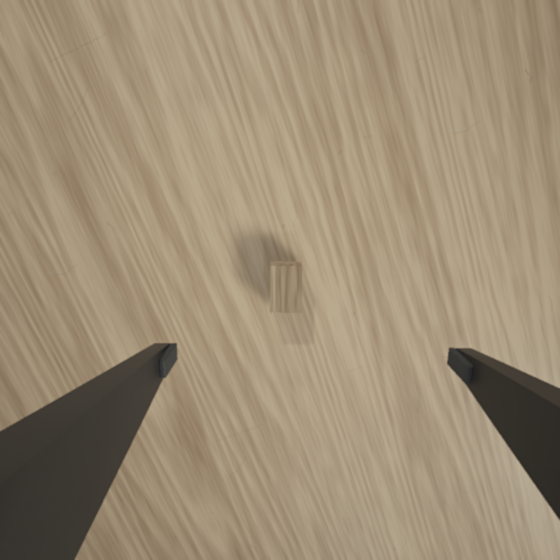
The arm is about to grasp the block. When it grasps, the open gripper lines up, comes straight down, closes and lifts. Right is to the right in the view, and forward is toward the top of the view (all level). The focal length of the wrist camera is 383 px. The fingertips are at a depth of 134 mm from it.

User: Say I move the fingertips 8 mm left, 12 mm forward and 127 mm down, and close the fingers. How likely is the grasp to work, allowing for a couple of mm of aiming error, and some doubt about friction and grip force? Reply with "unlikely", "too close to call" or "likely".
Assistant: unlikely

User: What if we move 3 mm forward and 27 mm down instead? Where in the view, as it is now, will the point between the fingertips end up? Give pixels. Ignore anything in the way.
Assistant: (307, 319)

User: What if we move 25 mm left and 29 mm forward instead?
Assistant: (237, 271)
